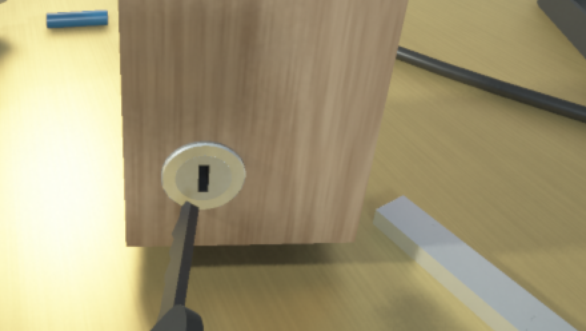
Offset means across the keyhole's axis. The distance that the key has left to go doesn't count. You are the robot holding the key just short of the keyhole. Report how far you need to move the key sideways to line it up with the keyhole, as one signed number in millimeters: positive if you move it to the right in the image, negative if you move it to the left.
+4.2 mm
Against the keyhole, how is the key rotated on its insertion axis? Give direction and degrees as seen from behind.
Clockwise 29°
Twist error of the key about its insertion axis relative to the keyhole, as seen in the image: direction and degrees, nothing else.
clockwise 29°
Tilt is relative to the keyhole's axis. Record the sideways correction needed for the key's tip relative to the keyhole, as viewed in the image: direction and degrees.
Left, 10°
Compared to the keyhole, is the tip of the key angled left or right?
Right.
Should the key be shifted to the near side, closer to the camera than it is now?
No
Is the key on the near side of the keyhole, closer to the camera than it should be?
Yes
